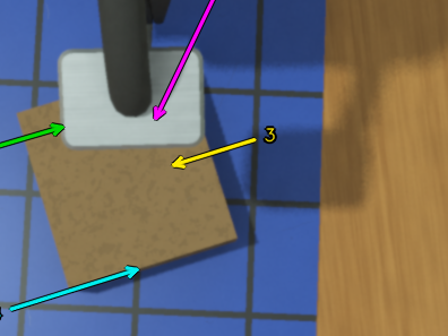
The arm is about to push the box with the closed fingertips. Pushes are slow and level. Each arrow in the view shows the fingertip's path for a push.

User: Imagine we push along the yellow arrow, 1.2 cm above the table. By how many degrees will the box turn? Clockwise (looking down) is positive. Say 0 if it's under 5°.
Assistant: 0
